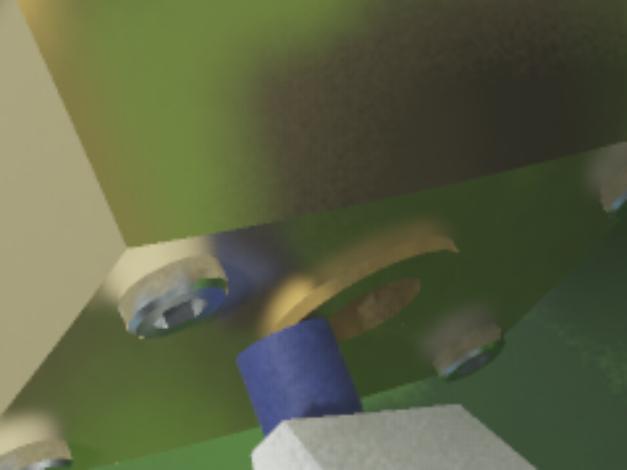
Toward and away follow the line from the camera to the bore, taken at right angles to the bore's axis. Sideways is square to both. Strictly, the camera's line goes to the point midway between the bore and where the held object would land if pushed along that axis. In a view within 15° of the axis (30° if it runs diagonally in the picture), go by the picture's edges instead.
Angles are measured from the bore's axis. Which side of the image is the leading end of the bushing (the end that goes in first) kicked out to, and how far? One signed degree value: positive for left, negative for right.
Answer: -3°

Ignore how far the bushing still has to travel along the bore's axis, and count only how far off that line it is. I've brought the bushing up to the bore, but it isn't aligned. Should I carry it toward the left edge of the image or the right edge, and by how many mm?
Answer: The right edge, 6.2 mm

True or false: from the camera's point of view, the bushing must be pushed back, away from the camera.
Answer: True

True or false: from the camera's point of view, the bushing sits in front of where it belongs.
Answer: True

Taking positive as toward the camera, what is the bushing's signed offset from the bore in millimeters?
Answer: +5.1 mm

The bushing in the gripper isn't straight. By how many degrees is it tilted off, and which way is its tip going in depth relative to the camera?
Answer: 5°, tip toward the camera

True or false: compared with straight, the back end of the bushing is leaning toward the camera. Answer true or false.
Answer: false

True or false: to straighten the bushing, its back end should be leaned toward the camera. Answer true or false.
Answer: true
